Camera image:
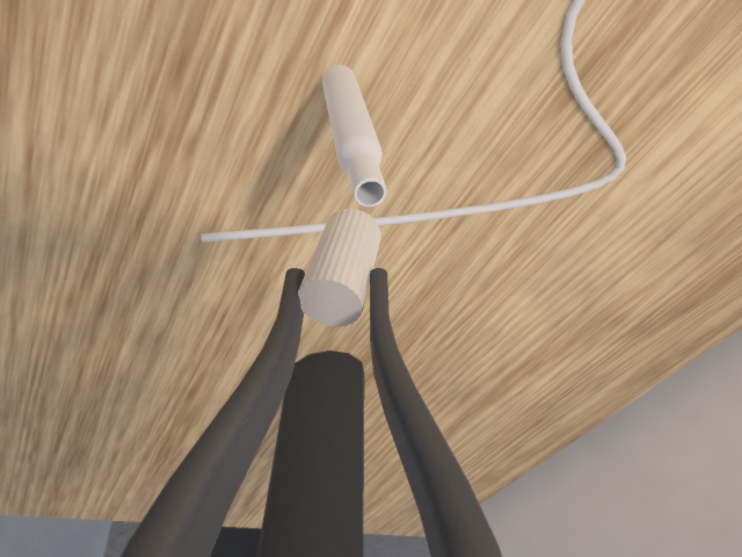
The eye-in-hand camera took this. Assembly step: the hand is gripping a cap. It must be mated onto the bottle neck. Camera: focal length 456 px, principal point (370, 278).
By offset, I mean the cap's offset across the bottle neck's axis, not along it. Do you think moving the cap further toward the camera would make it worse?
Yes
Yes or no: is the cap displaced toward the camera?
Yes
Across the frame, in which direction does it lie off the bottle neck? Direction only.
left
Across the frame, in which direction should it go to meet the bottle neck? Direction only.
right
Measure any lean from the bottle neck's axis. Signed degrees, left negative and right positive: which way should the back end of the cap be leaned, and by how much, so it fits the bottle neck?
+17.8°
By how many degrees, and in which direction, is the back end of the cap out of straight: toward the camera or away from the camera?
3.7°, toward the camera
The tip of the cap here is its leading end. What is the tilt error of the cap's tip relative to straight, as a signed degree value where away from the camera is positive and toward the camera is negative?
+3.7°
